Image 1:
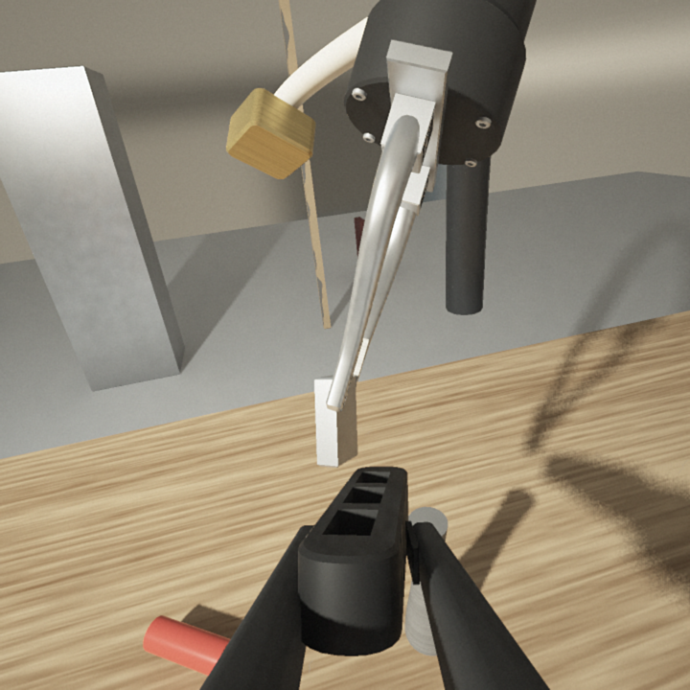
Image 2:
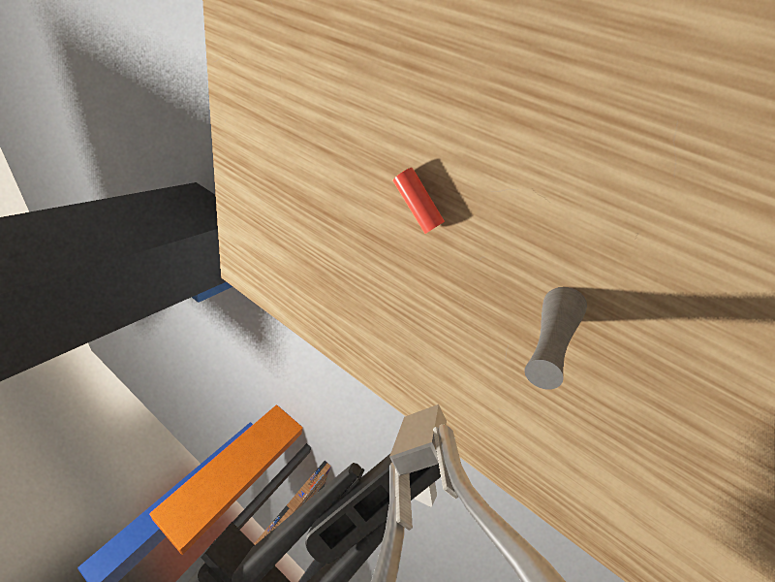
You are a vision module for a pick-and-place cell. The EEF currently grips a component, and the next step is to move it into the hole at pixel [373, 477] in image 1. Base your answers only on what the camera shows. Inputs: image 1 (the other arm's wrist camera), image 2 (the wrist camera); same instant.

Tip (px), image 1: (338, 461)
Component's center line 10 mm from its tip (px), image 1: (337, 436)
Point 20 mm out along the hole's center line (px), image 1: (372, 416)
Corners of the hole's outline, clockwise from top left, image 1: (362, 471), (390, 471), (386, 483), (355, 482)
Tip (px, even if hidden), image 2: (425, 417)
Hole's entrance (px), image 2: (410, 473)
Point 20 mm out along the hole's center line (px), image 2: (406, 501)
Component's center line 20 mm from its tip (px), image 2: (419, 440)
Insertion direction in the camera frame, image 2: [0.16, -0.05, 0.99]
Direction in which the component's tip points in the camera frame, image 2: [0.23, -0.12, 0.97]
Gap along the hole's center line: 1.0 mm
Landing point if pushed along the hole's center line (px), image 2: (425, 416)
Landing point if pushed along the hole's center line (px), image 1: (338, 464)

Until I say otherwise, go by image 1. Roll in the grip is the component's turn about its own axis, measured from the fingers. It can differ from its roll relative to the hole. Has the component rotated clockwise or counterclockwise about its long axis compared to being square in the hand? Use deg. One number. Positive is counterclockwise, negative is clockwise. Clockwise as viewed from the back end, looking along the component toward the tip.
-17

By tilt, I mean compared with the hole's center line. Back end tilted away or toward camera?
toward

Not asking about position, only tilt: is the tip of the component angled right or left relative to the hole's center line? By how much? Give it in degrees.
1 deg right

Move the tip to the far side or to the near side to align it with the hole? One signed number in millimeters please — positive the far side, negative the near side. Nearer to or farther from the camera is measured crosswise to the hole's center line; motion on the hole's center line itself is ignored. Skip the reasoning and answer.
-27.2

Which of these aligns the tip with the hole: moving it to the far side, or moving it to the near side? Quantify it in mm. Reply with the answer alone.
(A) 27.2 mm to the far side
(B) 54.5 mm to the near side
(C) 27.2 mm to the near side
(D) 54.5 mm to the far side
C

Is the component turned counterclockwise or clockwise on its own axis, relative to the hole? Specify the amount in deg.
17 deg clockwise

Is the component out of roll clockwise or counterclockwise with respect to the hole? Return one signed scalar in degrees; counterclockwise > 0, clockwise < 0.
-17

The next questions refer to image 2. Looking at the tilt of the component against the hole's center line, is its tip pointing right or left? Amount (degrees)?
4 deg right

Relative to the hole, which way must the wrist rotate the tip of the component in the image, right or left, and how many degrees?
Left, 4 degrees
